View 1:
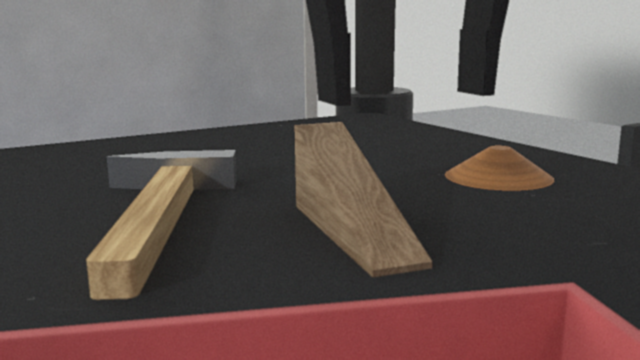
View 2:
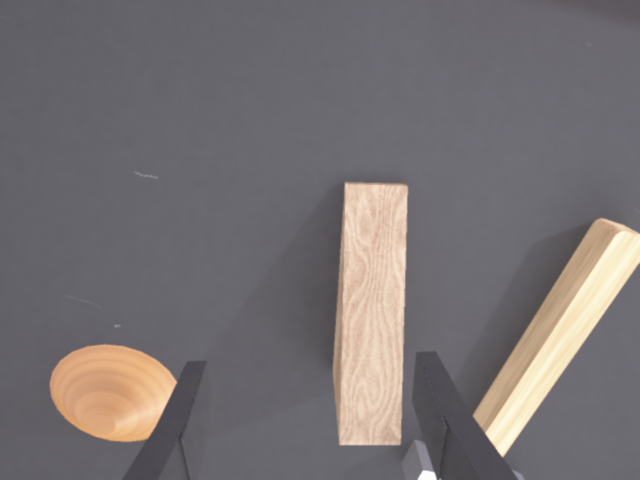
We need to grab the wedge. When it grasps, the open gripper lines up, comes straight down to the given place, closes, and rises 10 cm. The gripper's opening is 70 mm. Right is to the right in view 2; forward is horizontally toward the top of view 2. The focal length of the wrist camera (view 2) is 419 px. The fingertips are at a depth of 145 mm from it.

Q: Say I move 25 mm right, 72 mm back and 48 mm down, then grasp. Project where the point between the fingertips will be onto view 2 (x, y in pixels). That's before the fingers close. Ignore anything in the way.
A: (359, 419)

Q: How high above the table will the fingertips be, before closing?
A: 16 mm

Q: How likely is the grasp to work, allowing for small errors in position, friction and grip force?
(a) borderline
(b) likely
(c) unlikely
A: c

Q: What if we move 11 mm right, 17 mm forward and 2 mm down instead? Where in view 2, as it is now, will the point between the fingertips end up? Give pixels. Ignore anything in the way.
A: (345, 337)

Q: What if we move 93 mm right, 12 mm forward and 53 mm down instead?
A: (512, 273)
